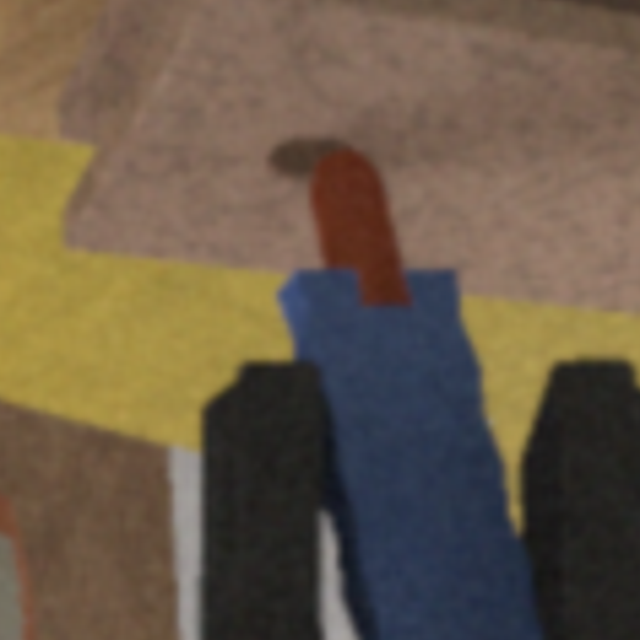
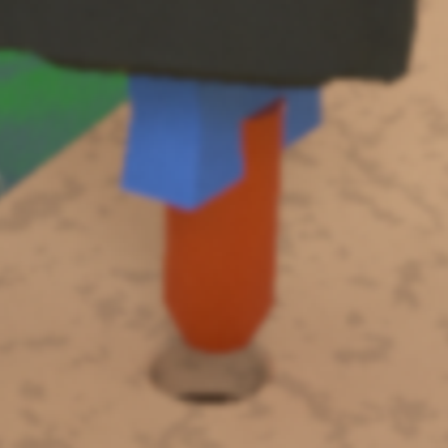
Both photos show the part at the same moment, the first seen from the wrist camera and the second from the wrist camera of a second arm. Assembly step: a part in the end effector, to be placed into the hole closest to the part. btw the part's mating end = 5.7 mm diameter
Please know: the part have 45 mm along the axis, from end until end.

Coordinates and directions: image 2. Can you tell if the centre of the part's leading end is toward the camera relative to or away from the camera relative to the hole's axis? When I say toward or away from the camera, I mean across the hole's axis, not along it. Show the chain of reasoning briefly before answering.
Image 2: tip at [216, 337], hole at [209, 367]
Image 1: tip at [339, 162], hole at [310, 159]
Let g be the gap along the axis, d the offset away from image 2's camera, and s the offset to the right in image 2
s ≈ 0.3 mm
In image 2 it looks 1.5 mm out along the axis: 0.82 g + 0.57 d = 1.5
In image 1 it looks 2.1 mm across the axis (right is positive): 1.0 d + 0.09 s = 2.1
Solving: g = 0.4 mm, d = 2.1 mm
Final answer: away

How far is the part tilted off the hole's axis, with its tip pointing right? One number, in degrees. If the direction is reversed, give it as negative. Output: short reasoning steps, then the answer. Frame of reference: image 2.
Tip at [216, 337]
10 mm back along its center line: [224, 158]
If it were straight, that would be at [221, 169]
The difference has a component of 2.9 px right
At about 20.26 px/mm, that's 2.9 / 20.26 = 0.1 mm
Its rear end leans asin(0.1 / 10) = 1° that way, so its tip points left
Final answer: -1

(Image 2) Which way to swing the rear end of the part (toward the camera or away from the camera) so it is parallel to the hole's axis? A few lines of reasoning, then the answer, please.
Tip at [216, 337]
10 mm back along its center line: [224, 158]
If it were straight, that would be at [221, 169]
The difference has a component of 12.1 px away from the camera
At about 10.29 px/mm, that's 12.1 / 10.29 = 1.2 mm
Its rear end leans asin(1.2 / 10) = 7° that way, so its tip points toward the camera
Final answer: toward

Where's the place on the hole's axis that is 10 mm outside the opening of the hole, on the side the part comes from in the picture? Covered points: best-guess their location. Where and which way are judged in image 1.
[320, 280]

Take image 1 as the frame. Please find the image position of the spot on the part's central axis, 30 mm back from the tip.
[426, 536]

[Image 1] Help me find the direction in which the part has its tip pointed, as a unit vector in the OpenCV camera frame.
[-0.19, -0.93, 0.31]

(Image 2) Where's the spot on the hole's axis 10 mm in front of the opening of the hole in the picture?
[213, 197]

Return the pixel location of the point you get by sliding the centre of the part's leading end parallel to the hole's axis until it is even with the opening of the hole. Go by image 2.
[216, 343]

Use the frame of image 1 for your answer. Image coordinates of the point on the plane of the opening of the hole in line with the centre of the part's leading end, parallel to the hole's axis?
[339, 157]

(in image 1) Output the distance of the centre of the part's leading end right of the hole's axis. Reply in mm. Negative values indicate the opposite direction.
2.1

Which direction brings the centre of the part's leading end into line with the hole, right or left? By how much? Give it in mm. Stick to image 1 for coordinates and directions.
left, 2.1 mm
